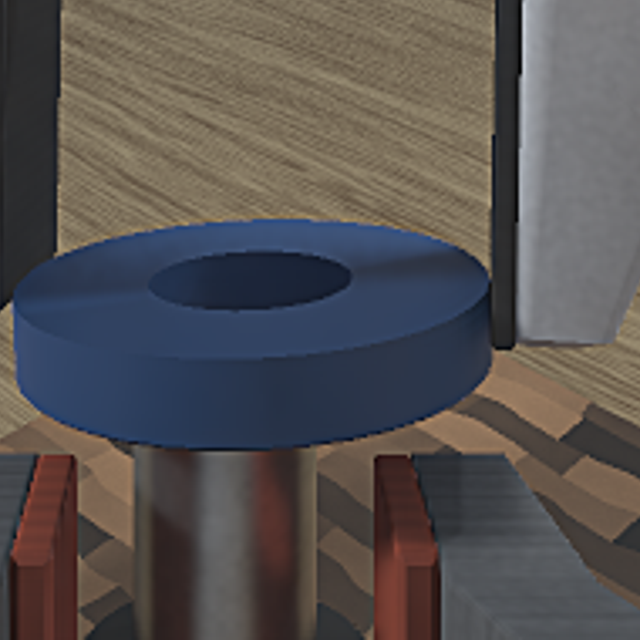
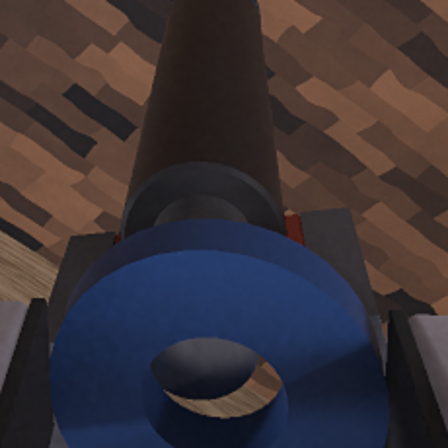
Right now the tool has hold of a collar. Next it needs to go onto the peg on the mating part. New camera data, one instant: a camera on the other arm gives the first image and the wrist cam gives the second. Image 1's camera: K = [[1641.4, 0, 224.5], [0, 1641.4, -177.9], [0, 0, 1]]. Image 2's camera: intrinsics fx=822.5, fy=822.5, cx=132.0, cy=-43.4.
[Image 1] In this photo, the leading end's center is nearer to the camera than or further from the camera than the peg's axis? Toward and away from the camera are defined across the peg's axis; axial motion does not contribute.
Nearer
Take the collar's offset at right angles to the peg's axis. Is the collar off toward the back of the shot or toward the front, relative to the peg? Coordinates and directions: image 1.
Toward the front
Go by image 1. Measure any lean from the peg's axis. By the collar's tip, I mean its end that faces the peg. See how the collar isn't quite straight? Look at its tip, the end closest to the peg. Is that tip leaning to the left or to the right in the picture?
Right
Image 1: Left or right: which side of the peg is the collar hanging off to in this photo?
right
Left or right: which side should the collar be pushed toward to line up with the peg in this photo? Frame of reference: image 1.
left
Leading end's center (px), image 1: (253, 360)
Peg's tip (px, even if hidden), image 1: (225, 368)
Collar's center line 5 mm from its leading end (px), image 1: (250, 282)
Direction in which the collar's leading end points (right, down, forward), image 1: [0.04, 1.00, 0.01]
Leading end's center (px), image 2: (216, 359)
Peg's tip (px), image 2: (196, 348)
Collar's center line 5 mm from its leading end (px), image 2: (213, 399)
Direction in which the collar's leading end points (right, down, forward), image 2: [0.15, -0.24, 0.96]
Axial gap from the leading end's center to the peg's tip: 0.8 mm
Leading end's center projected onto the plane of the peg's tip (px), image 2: (216, 353)
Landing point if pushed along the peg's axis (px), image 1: (253, 373)
